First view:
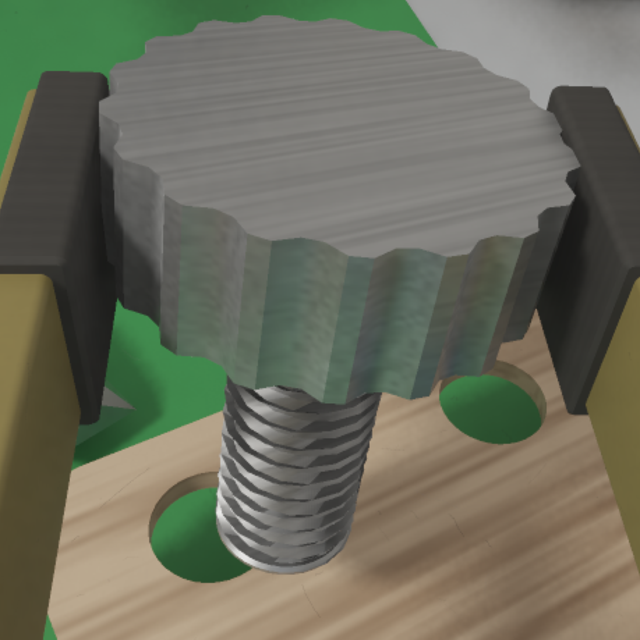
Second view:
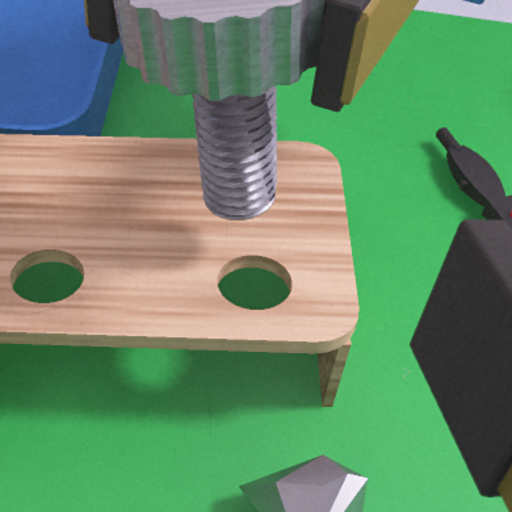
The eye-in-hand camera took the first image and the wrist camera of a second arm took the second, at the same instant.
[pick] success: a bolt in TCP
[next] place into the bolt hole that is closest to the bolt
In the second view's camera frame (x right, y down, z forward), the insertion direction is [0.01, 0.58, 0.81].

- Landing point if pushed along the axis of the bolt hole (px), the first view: (280, 580)
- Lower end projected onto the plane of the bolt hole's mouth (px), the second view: (234, 245)
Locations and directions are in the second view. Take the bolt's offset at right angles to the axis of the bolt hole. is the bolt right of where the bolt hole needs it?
no
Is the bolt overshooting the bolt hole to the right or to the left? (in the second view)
left
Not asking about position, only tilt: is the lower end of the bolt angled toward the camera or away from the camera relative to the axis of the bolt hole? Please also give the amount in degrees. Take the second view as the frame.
Away, 4 deg
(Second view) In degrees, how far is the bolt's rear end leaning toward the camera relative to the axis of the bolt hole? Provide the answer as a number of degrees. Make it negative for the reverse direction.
4
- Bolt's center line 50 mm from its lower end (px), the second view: (230, 23)
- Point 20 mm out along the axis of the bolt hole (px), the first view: (208, 453)
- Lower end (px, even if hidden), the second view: (239, 196)
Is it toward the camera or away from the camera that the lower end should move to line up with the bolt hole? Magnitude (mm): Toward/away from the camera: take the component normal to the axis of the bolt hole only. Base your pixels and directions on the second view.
Toward, 13.5 mm
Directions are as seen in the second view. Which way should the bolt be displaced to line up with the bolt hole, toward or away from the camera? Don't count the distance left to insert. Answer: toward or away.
toward
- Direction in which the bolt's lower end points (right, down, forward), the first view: [-0.16, 0.77, 0.61]
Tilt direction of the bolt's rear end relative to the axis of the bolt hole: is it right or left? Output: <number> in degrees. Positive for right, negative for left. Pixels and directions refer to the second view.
-6
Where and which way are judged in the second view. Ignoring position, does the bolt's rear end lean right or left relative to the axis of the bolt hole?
Left
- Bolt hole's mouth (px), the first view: (213, 524)
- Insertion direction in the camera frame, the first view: [-0.09, 0.71, 0.70]
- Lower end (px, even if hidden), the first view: (283, 519)
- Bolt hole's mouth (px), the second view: (254, 281)
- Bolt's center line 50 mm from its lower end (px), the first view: (328, 239)
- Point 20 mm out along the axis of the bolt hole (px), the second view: (261, 227)
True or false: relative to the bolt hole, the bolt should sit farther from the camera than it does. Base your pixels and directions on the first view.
True
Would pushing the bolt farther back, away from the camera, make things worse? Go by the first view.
No
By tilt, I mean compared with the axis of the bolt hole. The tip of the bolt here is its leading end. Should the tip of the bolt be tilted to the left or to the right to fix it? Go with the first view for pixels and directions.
The tip should be tilted to the right.
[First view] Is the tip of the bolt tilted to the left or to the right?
The tip is tilted to the left.
